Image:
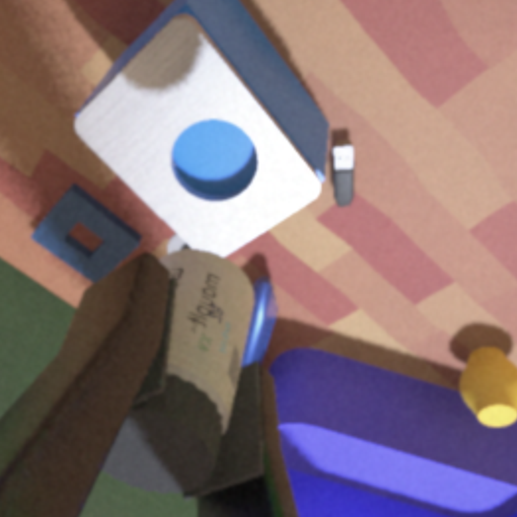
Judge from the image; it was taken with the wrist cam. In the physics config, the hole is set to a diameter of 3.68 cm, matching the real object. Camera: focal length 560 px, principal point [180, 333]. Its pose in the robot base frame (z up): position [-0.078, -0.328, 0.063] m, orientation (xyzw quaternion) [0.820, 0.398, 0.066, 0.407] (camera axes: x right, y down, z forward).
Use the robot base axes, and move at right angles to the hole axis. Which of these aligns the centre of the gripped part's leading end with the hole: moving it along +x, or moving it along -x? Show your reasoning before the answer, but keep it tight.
Move right ≈ -4.5 mm, along [0.78, 0.62, -0.06]
Move farther from the camera ≈ -3.3 mm, along [0.63, -0.77, 0.08]
x: -4.5 × 0.78 + -3.3 × 0.63 = -5.6 mm
=> -x
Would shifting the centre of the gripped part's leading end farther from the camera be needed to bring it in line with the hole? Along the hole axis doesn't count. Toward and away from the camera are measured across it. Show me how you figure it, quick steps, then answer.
Leading end at [200, 291], hole at [214, 162]
Gap along the axis ≈ 79.1 mm
Pushed straight in, it lands at [223, 172]
Its miss has a component of 7.3 px farther from the camera
Scale that way ≈ 2.24 px/mm
Offset = 7.3 / 2.24 = 3.3 mm
=> No
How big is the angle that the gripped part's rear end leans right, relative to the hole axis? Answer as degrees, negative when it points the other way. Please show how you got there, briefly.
Leading end at [200, 291]
50 mm back along its center line: [159, 411]
If it were straight, that would be at [176, 416]
The difference has a component of 17.2 px left
At about 3.98 px/mm, that's 17.2 / 3.98 = 4.3 mm
Its rear end leans asin(4.3 / 50) = 5° that way, so its leading end points right
=> -5
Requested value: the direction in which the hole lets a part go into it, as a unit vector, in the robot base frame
[0.00, -0.10, -1.00]
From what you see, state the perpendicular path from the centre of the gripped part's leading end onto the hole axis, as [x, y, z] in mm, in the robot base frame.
[-5.5, -0.3, 0.0]
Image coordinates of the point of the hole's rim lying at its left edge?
[170, 153]
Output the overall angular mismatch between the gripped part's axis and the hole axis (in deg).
5
